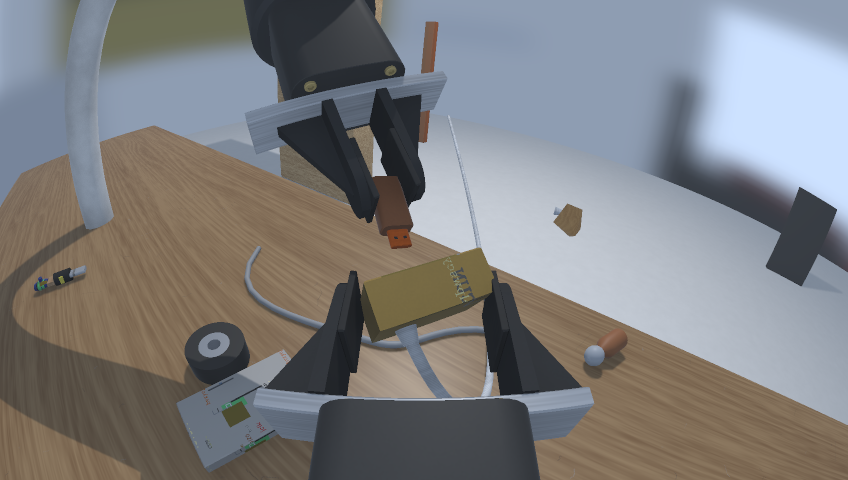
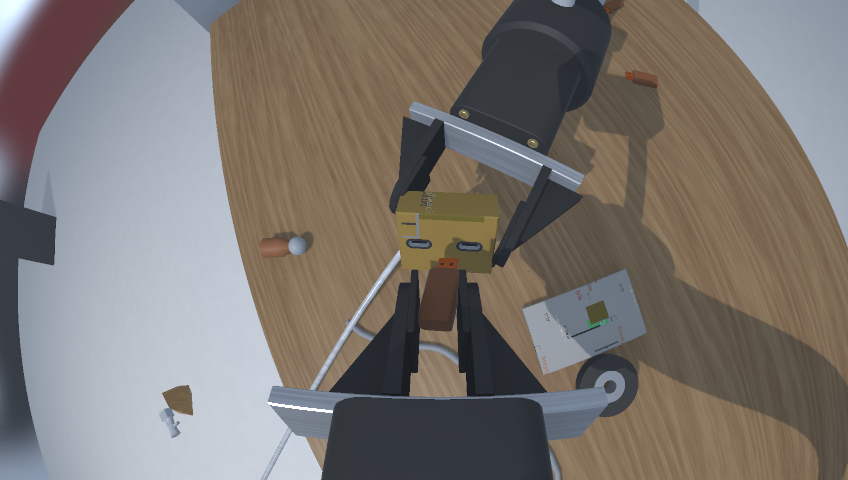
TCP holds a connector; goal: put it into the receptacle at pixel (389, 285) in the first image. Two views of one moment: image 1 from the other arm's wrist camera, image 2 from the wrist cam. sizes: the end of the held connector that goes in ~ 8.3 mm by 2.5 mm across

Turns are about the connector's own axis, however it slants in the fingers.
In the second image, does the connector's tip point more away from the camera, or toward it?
away
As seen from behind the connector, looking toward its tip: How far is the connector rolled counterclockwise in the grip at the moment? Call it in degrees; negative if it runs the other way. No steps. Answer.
12
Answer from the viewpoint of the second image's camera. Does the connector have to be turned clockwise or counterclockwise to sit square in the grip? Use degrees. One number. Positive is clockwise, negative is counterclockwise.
12
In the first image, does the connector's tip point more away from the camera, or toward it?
toward
